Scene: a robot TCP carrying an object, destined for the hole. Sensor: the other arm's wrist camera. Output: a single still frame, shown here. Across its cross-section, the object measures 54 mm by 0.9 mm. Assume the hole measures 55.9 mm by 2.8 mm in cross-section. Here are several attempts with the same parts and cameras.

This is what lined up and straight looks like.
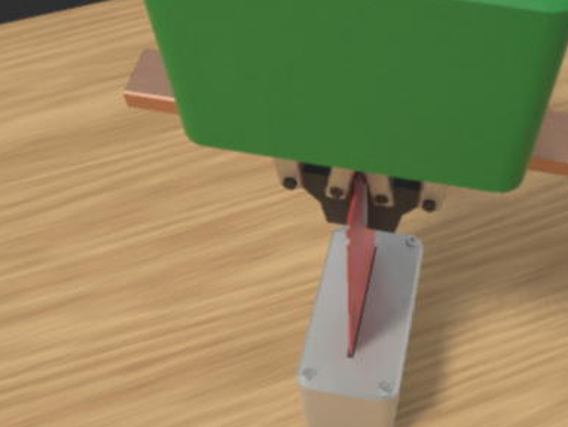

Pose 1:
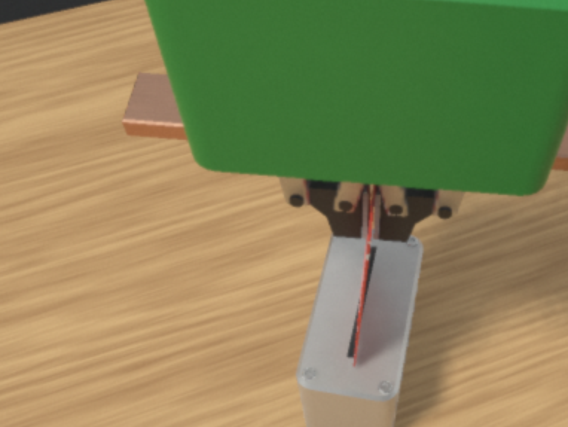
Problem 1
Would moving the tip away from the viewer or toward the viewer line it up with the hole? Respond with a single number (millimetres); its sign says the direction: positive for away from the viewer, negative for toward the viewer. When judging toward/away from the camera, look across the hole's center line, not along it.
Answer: 6.0
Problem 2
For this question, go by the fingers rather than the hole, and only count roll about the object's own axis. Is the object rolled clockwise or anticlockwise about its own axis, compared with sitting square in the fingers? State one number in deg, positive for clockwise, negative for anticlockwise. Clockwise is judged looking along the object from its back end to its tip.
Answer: 0.0
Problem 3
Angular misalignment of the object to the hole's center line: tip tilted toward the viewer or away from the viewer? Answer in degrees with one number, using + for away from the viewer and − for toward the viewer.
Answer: 0.5
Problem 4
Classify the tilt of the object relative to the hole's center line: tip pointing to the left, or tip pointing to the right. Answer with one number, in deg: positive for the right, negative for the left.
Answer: -3.1

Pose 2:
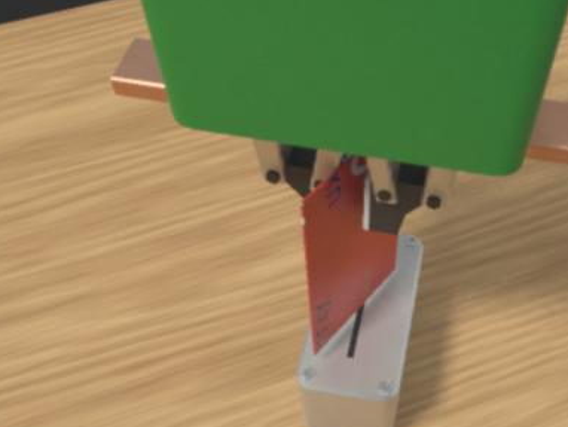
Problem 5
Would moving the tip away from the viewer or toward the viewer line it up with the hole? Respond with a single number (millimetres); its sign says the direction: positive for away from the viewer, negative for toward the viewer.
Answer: 8.5
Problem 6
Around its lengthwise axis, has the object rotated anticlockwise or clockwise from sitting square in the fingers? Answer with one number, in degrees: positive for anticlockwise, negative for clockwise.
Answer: -26.5
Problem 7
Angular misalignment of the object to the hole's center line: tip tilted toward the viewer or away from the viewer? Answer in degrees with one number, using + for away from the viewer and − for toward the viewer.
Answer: -4.3
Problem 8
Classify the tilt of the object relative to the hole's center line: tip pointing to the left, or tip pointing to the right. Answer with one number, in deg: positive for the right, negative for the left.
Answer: -0.6

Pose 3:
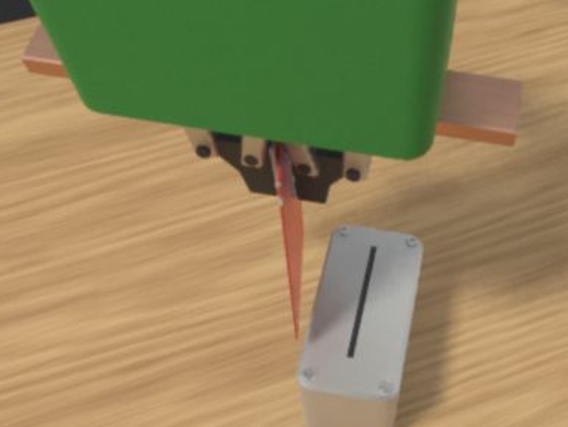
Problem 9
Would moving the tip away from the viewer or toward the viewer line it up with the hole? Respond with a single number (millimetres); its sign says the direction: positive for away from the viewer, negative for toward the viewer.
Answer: -3.9
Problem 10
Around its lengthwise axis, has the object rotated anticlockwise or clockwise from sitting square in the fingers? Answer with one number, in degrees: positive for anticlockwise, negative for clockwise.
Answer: 10.6
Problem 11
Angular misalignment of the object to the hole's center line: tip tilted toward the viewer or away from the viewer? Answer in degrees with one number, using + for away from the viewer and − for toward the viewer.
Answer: -3.3
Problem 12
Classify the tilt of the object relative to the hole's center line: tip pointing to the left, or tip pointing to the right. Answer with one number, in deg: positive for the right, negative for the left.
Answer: -1.2

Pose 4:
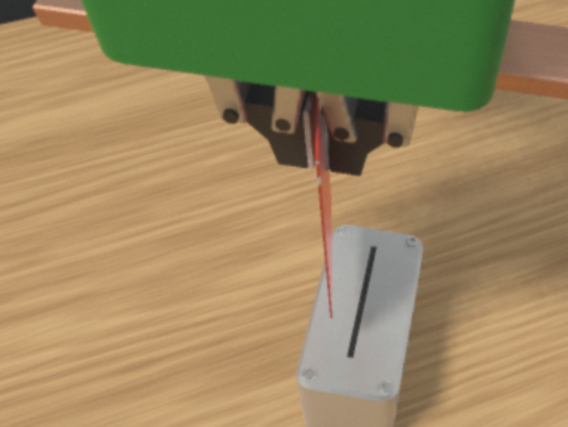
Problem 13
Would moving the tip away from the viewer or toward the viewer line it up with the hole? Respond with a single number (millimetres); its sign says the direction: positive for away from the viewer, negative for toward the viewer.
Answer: -3.2
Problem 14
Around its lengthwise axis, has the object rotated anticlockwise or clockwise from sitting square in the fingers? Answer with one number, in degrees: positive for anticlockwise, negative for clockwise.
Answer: 11.5
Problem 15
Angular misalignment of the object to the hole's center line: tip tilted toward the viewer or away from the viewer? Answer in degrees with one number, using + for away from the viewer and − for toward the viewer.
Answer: 1.2
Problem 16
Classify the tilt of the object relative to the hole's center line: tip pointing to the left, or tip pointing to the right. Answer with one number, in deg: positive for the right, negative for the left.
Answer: 0.5

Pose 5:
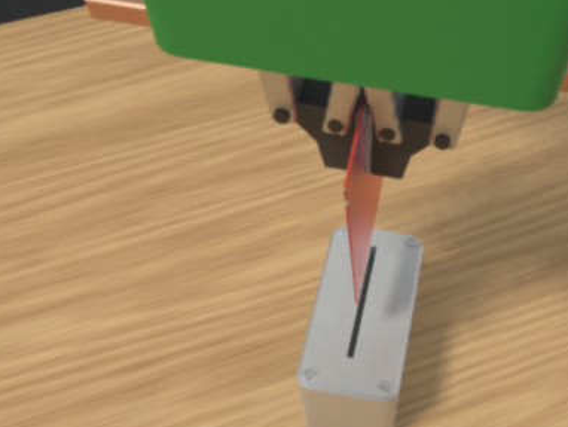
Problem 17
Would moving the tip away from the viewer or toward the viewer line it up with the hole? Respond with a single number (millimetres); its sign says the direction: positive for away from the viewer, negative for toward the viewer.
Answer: -8.1
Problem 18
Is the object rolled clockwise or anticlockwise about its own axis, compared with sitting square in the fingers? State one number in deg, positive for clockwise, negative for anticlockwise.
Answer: 0.0
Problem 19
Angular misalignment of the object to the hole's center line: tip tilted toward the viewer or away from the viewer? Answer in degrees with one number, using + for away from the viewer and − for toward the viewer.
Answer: 10.4
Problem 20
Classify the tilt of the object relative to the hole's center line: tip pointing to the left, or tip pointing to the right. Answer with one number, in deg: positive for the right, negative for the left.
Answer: 1.8
